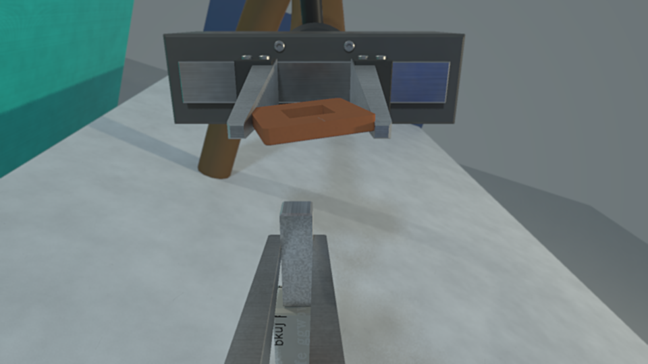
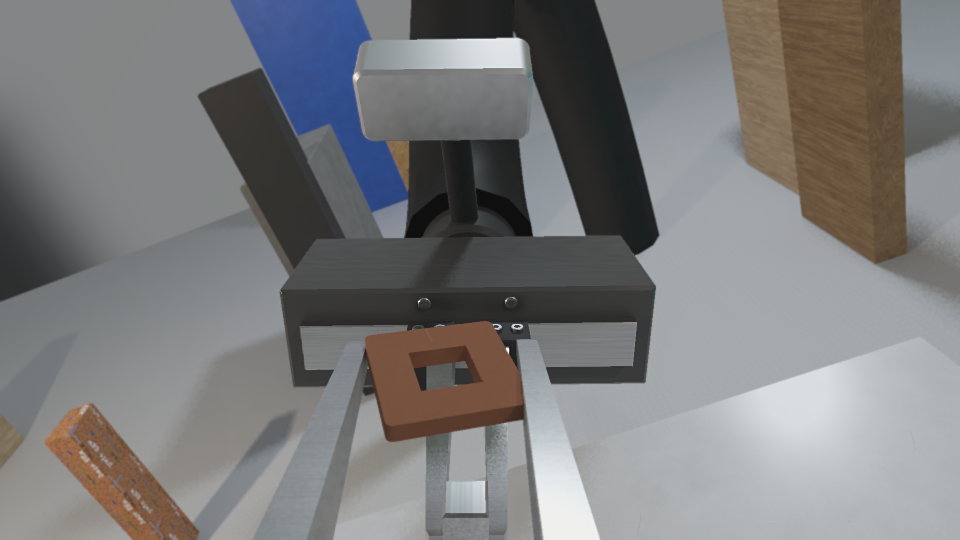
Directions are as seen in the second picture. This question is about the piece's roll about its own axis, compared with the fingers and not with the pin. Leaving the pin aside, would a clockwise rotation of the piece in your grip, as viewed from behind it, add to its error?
No
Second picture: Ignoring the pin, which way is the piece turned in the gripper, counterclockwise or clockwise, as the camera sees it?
It's turned counterclockwise in the gripper.
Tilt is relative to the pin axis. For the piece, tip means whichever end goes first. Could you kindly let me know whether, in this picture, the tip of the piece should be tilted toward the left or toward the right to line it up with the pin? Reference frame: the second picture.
The tip should be tilted toward the right.
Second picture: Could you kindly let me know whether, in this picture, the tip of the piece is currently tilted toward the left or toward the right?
The tip is tilted toward the left.
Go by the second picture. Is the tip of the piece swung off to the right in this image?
No.
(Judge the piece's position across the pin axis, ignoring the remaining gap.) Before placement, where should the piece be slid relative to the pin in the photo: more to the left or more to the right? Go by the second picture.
It should be slid more to the right.
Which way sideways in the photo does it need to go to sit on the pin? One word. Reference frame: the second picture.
right
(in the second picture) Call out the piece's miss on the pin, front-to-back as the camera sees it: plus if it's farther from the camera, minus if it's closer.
+6.4 mm
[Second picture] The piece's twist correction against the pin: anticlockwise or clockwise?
The twist correction is clockwise.
